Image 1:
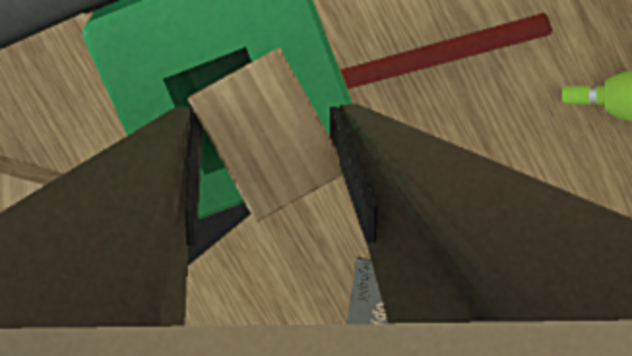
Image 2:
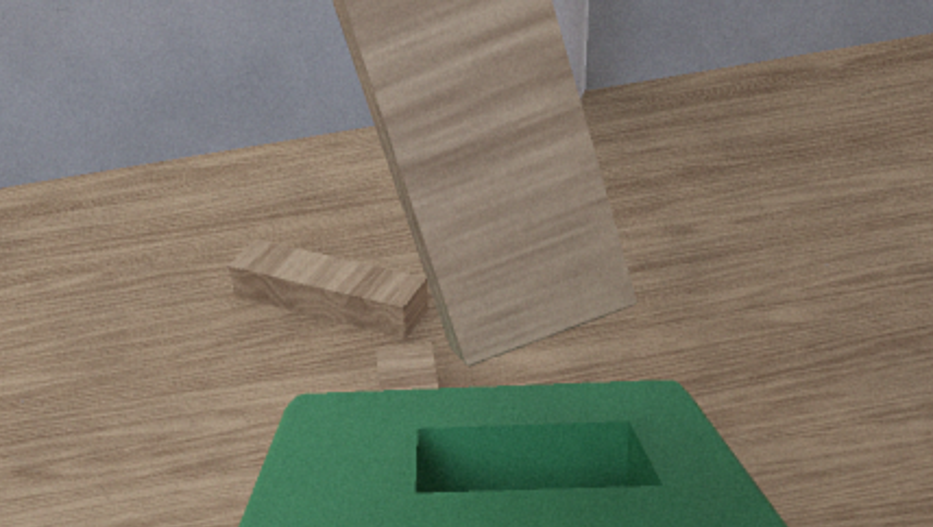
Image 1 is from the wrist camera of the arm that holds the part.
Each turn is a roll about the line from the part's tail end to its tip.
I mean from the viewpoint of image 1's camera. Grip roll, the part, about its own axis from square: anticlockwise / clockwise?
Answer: Anticlockwise

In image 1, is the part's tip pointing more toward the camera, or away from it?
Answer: Away

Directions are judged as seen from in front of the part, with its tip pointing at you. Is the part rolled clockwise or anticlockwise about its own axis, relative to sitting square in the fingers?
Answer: Clockwise

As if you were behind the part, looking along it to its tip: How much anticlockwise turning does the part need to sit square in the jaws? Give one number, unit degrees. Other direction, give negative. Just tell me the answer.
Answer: -28

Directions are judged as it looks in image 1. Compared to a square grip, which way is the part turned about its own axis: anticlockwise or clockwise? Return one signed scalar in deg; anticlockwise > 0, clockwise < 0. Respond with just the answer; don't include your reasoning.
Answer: 28
